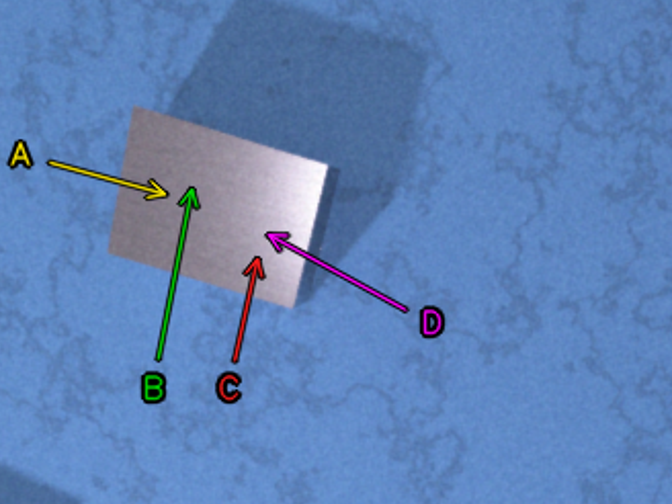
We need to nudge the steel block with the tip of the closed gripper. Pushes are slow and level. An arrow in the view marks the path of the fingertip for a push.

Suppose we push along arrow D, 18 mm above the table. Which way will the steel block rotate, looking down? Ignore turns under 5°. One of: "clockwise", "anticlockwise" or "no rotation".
no rotation
